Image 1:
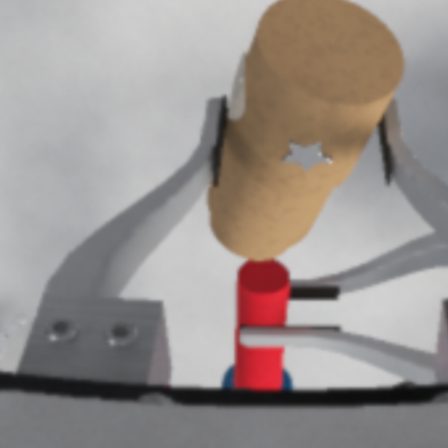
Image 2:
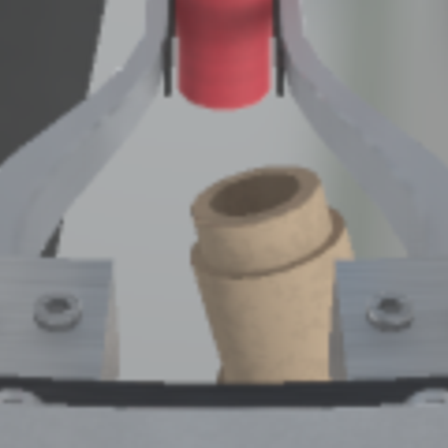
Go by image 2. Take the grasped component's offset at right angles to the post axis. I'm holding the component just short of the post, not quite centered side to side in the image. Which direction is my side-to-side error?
Rightward.
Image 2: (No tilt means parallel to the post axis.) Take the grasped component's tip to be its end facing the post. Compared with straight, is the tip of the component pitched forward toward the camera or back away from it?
The tip is pitched back away from the camera.
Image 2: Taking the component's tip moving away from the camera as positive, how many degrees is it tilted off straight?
13°
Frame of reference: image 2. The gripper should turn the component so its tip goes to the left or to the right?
So the tip goes to the right.
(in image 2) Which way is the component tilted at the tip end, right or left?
Left
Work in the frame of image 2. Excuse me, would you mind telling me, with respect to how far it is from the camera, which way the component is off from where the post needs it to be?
Too far from the camera
